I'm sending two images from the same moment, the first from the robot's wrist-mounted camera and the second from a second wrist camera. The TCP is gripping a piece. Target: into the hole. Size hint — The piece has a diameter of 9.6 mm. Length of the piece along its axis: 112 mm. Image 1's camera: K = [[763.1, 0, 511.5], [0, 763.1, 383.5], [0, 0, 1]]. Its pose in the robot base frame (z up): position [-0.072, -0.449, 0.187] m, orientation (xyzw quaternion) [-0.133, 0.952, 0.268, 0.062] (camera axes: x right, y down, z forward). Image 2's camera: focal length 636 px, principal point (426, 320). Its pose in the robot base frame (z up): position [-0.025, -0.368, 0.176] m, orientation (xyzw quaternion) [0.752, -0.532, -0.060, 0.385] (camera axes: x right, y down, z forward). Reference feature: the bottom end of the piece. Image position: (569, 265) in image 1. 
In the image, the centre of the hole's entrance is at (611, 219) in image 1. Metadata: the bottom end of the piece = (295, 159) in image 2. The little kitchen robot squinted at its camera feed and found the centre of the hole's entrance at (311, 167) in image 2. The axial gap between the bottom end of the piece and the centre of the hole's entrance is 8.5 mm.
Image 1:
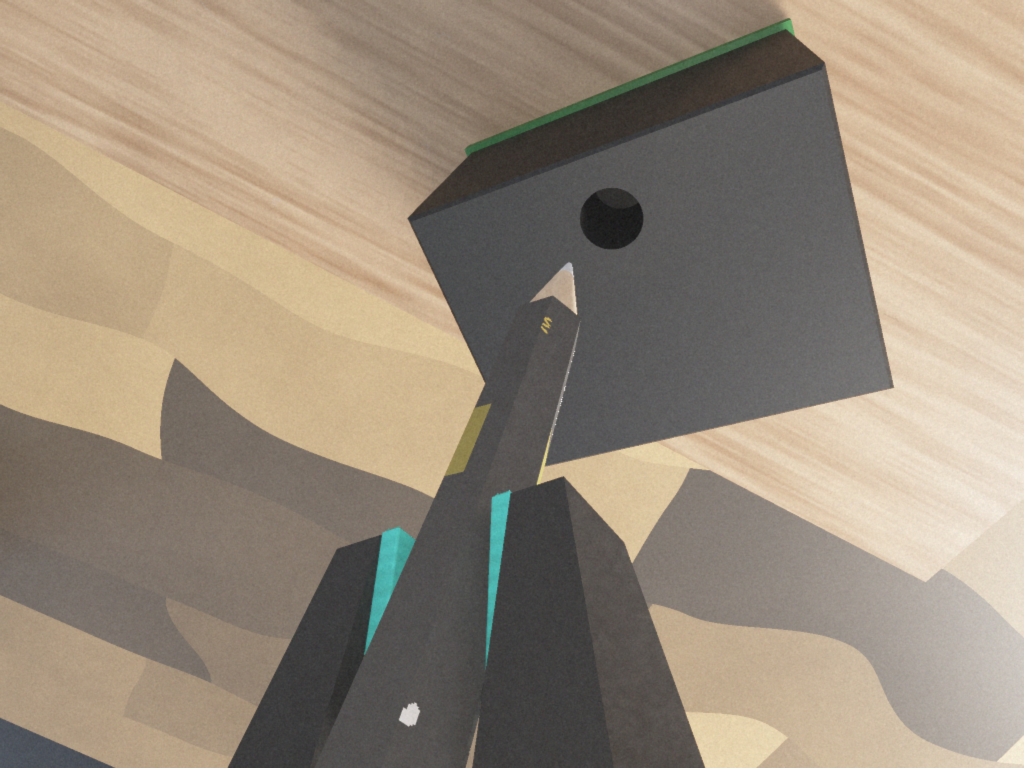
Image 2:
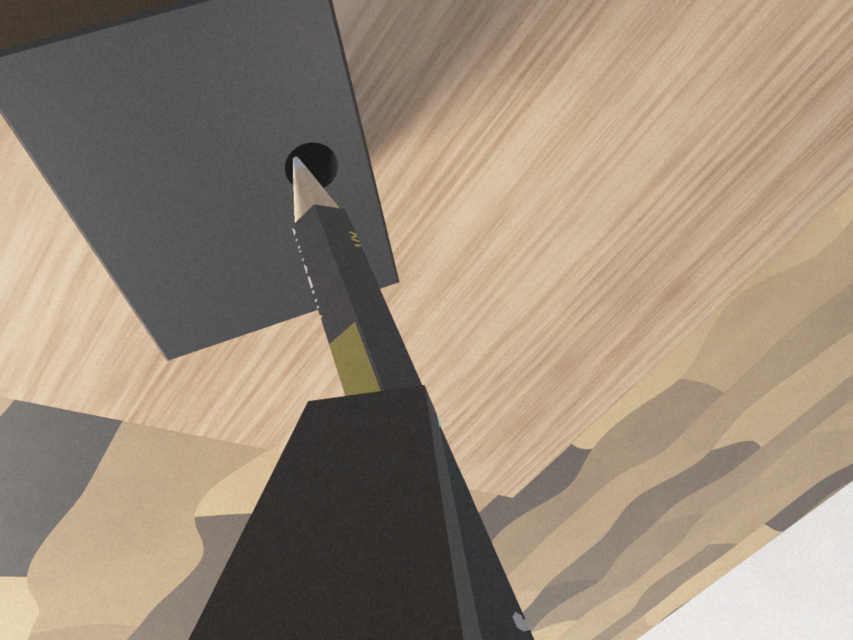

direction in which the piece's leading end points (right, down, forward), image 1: [0.19, -0.49, 0.85]
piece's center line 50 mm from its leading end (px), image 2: (367, 350)
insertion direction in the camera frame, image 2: [-0.32, -0.64, 0.70]
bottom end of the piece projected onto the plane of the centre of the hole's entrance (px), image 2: (287, 137)
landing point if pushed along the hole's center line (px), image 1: (575, 247)
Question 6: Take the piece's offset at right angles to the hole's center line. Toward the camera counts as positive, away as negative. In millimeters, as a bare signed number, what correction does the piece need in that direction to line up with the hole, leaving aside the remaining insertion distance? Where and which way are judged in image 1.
6.4
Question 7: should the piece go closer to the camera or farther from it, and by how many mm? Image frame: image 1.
closer to the camera, 6.4 mm
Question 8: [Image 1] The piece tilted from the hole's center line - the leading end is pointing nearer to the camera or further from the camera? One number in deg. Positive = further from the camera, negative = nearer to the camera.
0
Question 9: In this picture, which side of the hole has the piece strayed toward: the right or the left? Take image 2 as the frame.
It has strayed toward the left.
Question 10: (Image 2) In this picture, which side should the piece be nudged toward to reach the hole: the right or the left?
It should be nudged toward the right.
